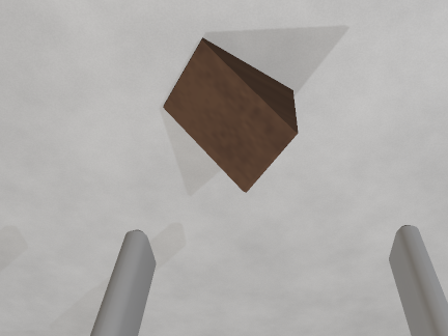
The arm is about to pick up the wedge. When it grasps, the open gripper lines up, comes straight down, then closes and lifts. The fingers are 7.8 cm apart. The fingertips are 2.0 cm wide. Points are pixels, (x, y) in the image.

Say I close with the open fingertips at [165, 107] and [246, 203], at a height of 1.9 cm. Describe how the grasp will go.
It slips out of the fingers as they lift.
